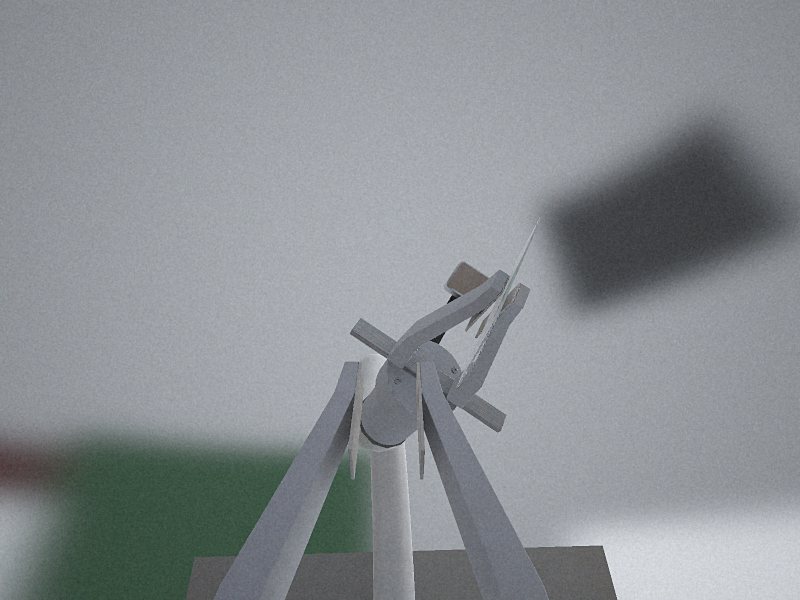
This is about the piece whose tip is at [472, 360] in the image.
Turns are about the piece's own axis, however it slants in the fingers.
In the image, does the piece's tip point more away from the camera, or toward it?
toward

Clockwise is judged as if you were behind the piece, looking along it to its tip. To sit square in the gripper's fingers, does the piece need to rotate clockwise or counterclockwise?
counterclockwise
